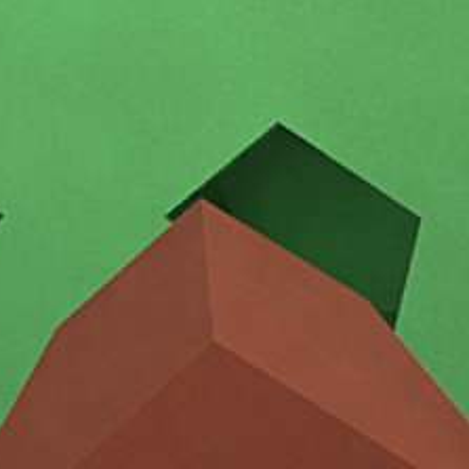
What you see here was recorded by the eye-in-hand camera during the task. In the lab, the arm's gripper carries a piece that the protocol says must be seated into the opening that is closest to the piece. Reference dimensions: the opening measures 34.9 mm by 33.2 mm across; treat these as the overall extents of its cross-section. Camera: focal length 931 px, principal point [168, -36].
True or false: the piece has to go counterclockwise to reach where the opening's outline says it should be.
False.
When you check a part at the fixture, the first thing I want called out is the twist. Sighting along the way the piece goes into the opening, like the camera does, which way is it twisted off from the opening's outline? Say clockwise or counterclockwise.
counterclockwise
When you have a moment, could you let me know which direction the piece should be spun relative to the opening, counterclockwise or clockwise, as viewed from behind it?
Clockwise
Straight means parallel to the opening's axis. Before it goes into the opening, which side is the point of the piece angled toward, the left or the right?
It's angled toward the left.
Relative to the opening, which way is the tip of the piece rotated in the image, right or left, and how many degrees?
Left, 19 degrees
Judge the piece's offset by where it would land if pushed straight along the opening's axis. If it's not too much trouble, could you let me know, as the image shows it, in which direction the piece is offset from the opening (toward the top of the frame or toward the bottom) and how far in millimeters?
Toward the bottom of the frame, 1.4 mm
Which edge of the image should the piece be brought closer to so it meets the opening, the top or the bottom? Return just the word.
top
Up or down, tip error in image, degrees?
Down 8°
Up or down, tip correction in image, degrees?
Up 8°
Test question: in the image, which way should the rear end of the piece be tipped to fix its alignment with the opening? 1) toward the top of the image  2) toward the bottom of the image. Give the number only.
2
